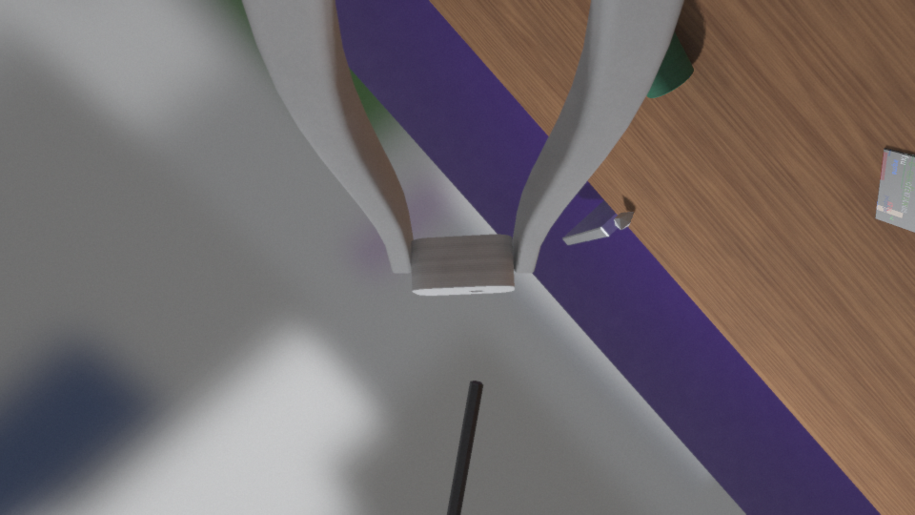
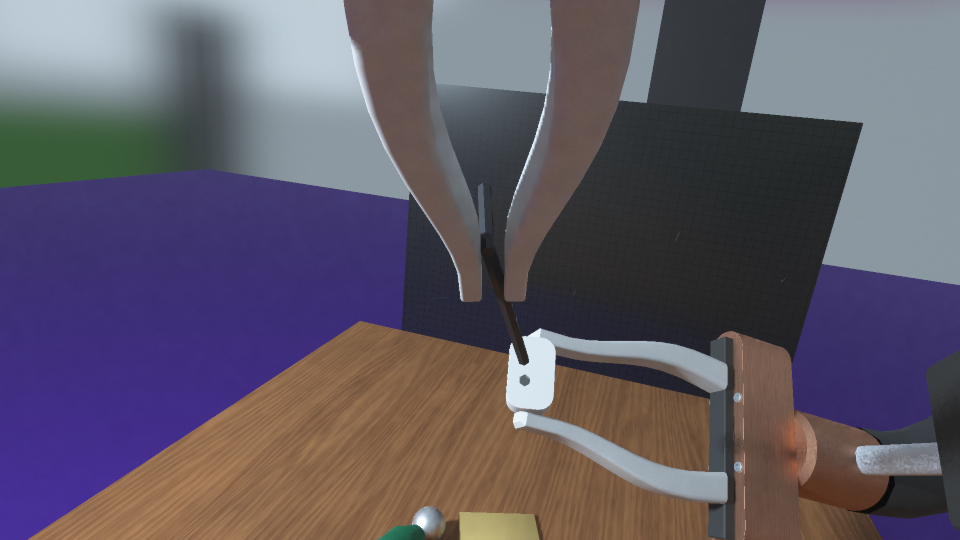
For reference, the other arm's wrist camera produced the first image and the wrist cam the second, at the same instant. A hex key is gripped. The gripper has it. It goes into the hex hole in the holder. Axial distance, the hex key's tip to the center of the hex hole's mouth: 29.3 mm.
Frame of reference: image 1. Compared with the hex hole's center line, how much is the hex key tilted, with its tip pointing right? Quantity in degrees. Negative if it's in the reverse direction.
12

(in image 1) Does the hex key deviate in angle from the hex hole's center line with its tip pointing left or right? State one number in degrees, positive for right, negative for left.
12

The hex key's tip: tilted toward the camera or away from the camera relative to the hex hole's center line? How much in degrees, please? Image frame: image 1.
Toward, 13 degrees

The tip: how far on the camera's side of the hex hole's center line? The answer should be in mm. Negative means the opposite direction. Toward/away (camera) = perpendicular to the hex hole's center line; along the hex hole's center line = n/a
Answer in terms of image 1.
-1.7

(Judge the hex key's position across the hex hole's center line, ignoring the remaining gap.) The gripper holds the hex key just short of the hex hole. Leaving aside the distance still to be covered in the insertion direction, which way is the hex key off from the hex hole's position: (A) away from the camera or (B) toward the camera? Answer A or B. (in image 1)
A

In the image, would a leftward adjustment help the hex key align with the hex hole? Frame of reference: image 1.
No

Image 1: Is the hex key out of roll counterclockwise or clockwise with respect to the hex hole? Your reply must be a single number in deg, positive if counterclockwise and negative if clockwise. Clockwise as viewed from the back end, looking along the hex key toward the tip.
9
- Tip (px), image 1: (476, 382)
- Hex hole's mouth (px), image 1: (477, 291)
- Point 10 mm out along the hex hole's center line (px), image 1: (478, 321)
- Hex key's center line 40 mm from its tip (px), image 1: (456, 501)
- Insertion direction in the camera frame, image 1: [-0.03, -0.98, 0.17]
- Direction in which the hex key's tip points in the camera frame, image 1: [0.17, -0.98, -0.06]
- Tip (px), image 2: (524, 360)
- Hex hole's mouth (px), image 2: (524, 380)
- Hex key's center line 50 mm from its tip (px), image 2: (500, 288)
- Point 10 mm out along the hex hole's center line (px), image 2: (525, 375)
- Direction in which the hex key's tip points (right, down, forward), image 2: [0.21, 0.60, 0.77]
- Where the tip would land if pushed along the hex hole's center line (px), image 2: (521, 377)
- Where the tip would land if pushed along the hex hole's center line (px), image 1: (473, 292)
